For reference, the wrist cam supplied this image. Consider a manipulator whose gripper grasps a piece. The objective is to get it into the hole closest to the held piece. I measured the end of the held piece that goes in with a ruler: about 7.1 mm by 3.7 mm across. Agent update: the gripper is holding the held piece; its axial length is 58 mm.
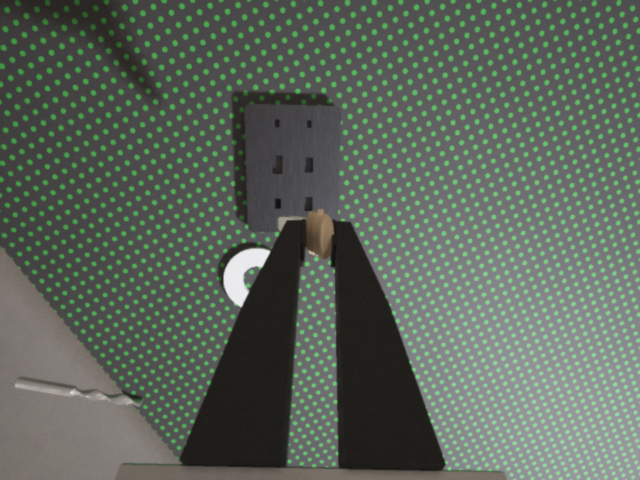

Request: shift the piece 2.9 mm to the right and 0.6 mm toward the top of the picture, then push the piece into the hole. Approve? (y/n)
No. That move goes the wrong way. Tilt the piece's tail end 23 deg to the left and 3 deg toward the bottom of the picture, pivoting on its leading end. Move the piece 2.9 mm to the left and 0.6 mm toward the top of the picture. Then guide it straight in.
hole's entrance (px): (277, 203)
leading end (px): (279, 221)
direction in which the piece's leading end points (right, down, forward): [-0.46, -0.16, 0.88]

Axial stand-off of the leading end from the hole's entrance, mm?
Can't tell exactly when looking along the axis: probably 60 to 89 mm. A look from the side would help.
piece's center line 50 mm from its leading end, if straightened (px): (275, 244)
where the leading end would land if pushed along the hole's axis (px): (281, 204)
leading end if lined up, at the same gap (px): (274, 220)
